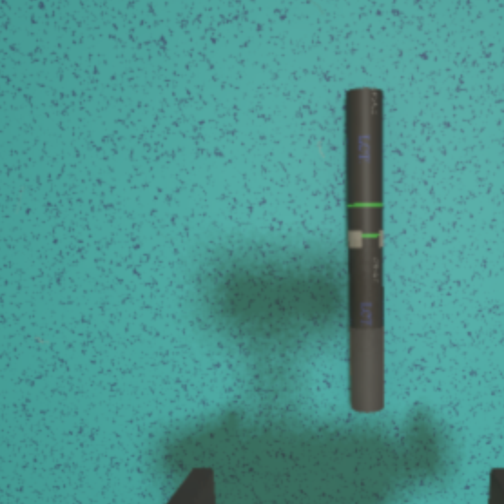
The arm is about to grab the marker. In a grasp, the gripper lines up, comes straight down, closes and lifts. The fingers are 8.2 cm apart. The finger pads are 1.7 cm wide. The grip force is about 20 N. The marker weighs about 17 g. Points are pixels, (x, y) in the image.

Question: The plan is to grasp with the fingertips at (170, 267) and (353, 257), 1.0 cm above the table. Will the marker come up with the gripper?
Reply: No.
